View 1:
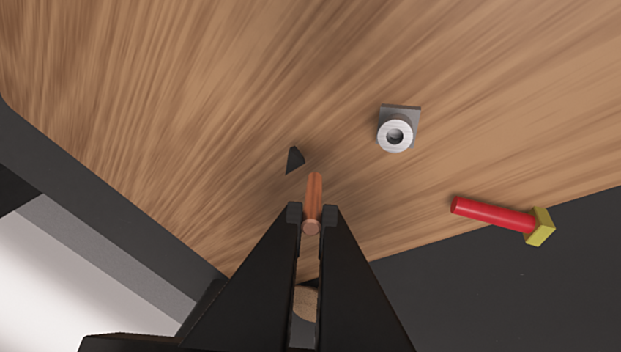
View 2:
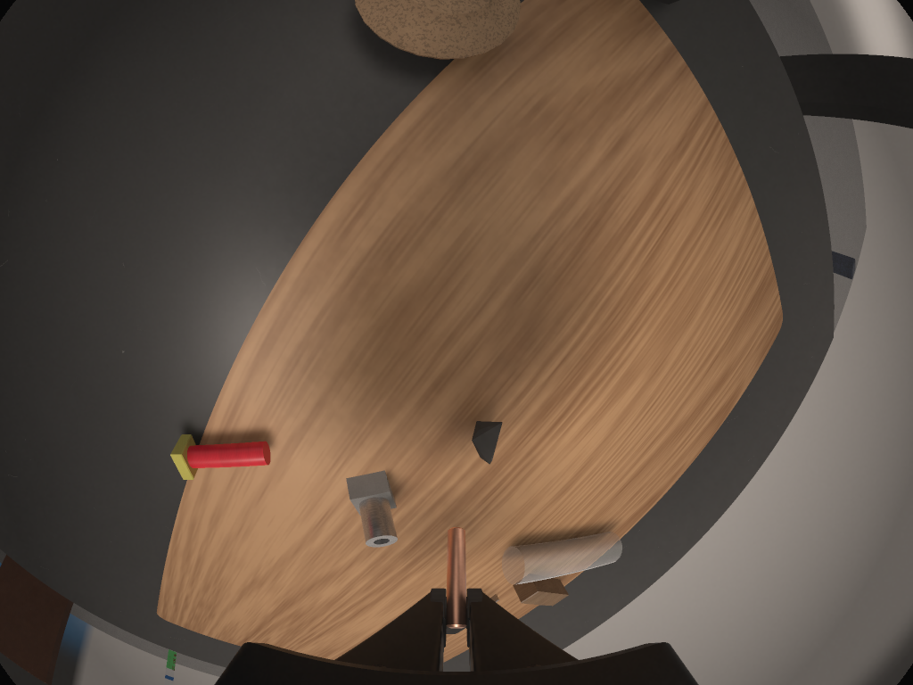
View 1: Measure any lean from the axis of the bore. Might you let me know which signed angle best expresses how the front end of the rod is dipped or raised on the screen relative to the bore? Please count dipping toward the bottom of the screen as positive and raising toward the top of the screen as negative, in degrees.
-3°
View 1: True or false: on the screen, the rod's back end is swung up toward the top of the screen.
False
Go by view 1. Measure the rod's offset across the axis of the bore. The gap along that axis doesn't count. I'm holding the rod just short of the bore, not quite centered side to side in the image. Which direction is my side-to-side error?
Leftward.
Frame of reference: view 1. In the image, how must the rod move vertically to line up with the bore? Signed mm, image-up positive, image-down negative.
+20.6 mm
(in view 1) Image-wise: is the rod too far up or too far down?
Too far down
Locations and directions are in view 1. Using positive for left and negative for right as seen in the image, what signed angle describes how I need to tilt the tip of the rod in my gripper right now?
-17°
